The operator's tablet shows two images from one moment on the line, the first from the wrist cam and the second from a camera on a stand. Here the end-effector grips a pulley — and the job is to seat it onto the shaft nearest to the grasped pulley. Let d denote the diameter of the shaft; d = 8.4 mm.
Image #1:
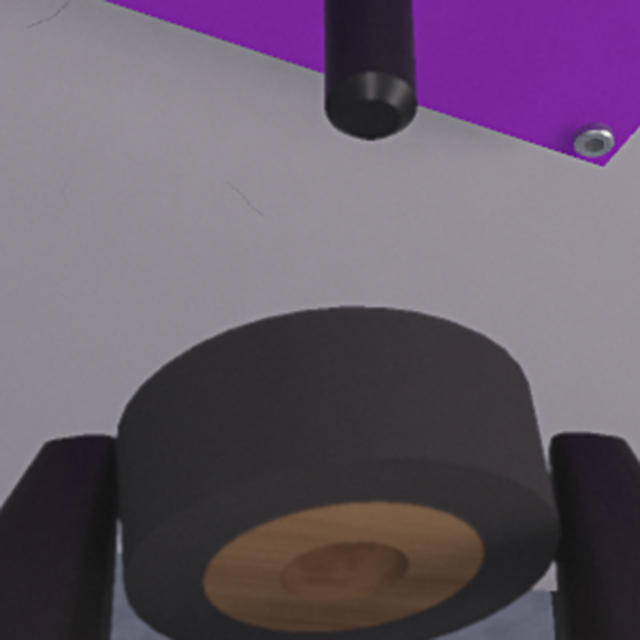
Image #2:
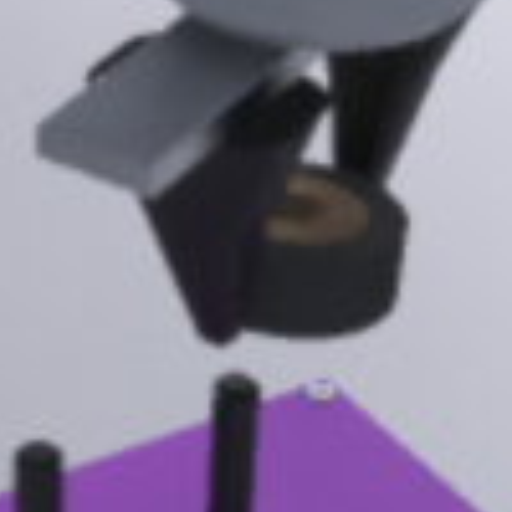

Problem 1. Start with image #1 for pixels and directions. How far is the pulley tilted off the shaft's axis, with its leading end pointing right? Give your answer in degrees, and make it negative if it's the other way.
-6
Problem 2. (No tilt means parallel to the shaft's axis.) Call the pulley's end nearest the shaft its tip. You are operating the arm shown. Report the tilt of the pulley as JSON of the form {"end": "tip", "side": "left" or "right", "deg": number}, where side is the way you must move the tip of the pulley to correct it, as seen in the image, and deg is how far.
{"end": "tip", "side": "right", "deg": 6}
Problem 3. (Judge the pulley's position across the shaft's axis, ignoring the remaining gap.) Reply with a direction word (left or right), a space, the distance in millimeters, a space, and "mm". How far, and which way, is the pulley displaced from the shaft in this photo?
left 4.6 mm
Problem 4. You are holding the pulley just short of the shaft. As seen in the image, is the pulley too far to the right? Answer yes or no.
No
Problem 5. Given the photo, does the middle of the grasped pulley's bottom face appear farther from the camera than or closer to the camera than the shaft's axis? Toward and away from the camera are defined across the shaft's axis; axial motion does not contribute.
farther
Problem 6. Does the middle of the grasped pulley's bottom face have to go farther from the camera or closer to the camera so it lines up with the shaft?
closer
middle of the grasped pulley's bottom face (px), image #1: [324, 425]
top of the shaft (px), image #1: [371, 120]
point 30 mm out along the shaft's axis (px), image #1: [379, 400]
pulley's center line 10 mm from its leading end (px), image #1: [338, 526]
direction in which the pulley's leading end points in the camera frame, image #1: [-0.13, -0.86, 0.49]
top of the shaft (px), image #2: [236, 380]
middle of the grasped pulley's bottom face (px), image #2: [286, 287]
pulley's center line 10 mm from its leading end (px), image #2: [293, 232]
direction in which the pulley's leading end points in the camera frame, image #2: [-0.10, 0.85, 0.51]
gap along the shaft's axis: 25.5 mm
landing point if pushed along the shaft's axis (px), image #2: [278, 414]
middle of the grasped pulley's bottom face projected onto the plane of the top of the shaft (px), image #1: [323, 200]
